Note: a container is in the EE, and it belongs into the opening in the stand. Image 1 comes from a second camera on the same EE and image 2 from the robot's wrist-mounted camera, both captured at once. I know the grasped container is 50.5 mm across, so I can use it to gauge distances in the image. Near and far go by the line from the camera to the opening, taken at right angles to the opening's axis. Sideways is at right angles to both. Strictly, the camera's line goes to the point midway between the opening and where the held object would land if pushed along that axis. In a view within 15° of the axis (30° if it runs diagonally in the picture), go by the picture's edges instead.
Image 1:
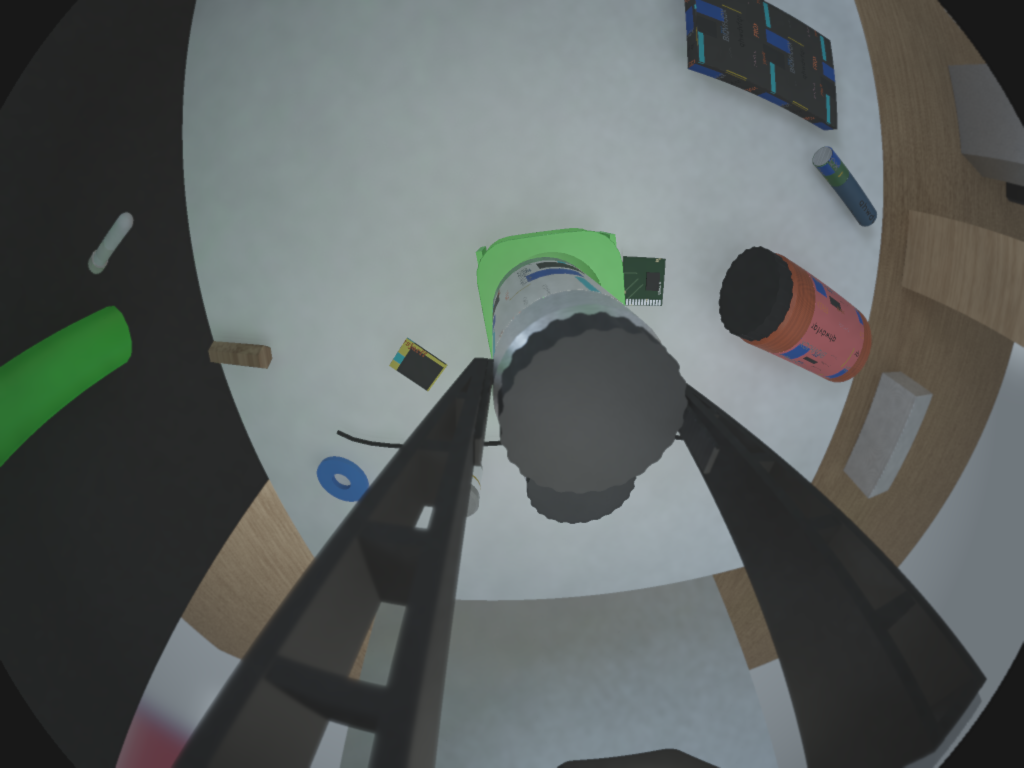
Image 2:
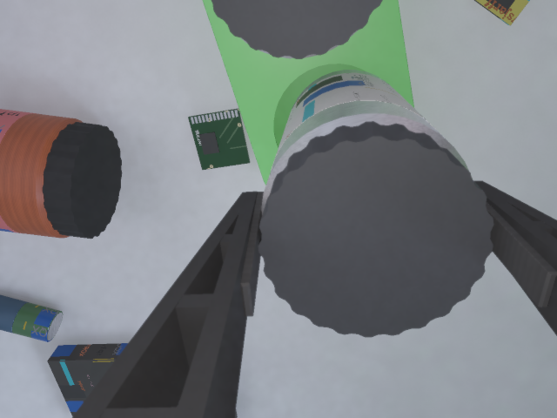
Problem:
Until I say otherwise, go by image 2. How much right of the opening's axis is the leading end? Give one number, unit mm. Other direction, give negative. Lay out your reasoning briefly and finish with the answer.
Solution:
Leading end at [346, 130], opening at [333, 126]
Gap along the axis ≈ 7.9 mm
Pushed straight in, it lands at [344, 125]
Its miss has a component of 10.7 px right
Scale that way ≈ 2.27 px/mm
Offset = 10.7 / 2.27 = 4.7 mm
Answer: 4.7

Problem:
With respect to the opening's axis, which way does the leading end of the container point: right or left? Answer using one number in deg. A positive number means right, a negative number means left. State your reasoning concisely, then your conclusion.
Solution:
Leading end at [346, 130]
50 mm back along its center line: [354, 169]
If it were straight, that would be at [362, 172]
The difference has a component of 7.0 px left
At about 3.21 px/mm, that's 7.0 / 3.21 = 2.2 mm
Its tail end leans asin(2.2 / 50) = 3° that way, so its leading end points right
Answer: 3

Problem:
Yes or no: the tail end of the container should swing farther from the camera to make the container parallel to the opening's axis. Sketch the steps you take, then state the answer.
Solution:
Leading end at [346, 130]
50 mm back along its center line: [354, 169]
If it were straight, that would be at [362, 172]
The difference has a component of 5.2 px closer to the camera
At about 2.9 px/mm, that's 5.2 / 2.9 = 1.8 mm
Its tail end leans asin(1.8 / 50) = 2° that way, so its leading end points farther from the camera
Answer: yes
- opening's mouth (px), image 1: [552, 304]
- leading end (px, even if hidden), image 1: [544, 307]
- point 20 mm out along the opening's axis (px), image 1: [557, 314]
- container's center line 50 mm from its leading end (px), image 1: [563, 345]
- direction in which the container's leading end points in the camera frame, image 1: [-0.04, -0.47, 0.88]
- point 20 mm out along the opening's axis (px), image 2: [337, 139]
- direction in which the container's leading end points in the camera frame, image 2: [0.09, -0.43, 0.90]
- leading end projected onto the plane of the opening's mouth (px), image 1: [543, 303]
